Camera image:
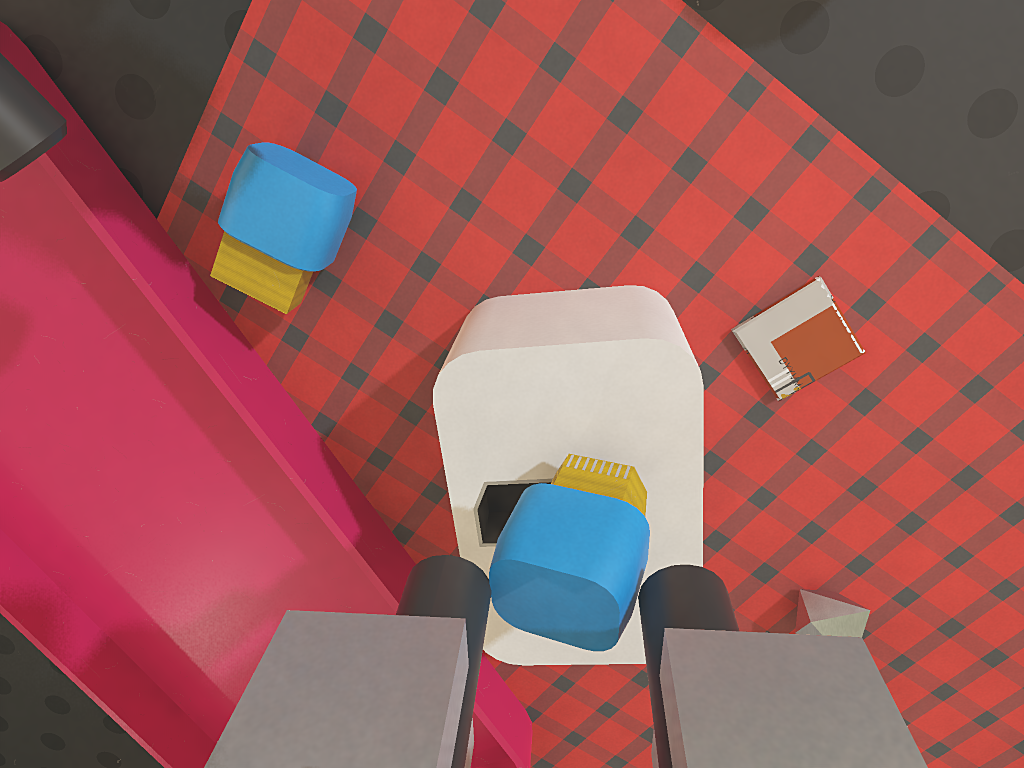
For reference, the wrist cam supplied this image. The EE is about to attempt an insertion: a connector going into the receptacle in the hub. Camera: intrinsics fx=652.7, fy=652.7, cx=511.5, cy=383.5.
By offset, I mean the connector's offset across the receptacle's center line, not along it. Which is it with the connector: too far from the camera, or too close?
Too close to the camera, 10 mm.

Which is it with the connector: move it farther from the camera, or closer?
Move it farther from the camera, 10 mm.

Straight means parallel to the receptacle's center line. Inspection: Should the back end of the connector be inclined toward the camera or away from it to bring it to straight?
The back end should be inclined 10° toward the camera.

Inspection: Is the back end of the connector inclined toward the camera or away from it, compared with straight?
The back end is inclined 10° away from the camera.

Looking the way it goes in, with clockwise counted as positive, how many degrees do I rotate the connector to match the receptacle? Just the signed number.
-5

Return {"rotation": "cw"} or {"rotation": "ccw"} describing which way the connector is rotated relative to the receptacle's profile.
{"rotation": "cw"}

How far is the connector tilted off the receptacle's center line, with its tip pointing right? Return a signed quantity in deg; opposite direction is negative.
17

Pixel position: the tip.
(600, 486)

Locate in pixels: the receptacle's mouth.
(522, 513)

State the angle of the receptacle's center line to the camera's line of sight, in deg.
35

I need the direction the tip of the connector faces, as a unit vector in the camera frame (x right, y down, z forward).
[0.37, -0.53, 0.77]

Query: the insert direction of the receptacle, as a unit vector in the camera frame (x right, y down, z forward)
[0.09, -0.41, 0.91]

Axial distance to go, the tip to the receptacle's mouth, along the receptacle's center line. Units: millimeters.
5 mm

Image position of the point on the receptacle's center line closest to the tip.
(520, 527)

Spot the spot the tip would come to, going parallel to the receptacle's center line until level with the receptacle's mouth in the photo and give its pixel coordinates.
(599, 473)

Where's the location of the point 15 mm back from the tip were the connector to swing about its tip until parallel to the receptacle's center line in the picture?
(603, 535)
